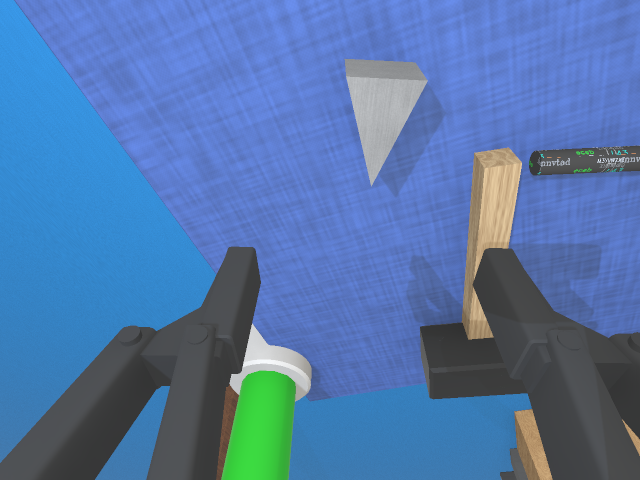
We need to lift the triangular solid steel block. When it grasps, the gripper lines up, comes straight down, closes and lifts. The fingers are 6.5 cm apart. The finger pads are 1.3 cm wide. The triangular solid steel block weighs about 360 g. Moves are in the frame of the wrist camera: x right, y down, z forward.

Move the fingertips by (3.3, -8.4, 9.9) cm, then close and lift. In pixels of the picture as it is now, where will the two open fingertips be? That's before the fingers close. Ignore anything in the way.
(345, 107) and (460, 106)

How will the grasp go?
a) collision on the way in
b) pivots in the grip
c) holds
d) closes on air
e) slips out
c

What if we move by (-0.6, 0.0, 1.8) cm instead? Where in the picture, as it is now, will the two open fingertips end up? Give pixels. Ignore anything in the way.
(250, 262) and (438, 263)

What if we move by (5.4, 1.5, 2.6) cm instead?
(415, 301) and (594, 303)

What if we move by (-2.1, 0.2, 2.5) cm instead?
(213, 266) and (390, 267)

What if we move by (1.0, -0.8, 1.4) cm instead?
(294, 238) and (489, 239)

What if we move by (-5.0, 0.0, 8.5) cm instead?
(191, 255) and (312, 256)

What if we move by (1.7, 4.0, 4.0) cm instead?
(317, 355) and (477, 358)

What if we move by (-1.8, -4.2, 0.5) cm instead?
(204, 131) and (412, 130)
